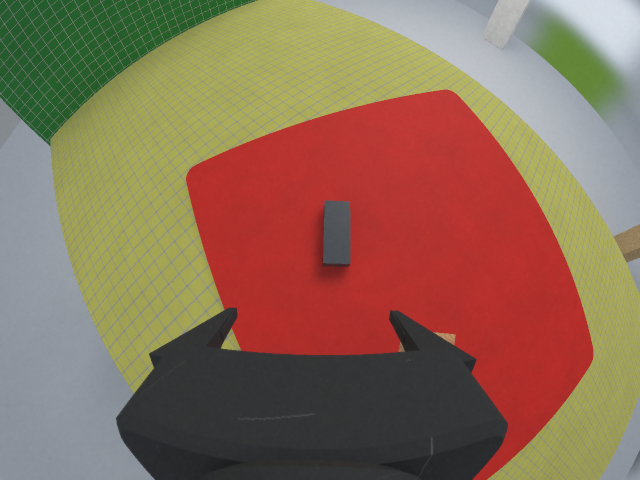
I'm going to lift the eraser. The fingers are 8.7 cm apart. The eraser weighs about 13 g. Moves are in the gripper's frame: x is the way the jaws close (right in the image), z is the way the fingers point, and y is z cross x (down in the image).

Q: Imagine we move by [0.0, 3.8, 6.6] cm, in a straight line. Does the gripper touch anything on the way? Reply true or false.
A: true
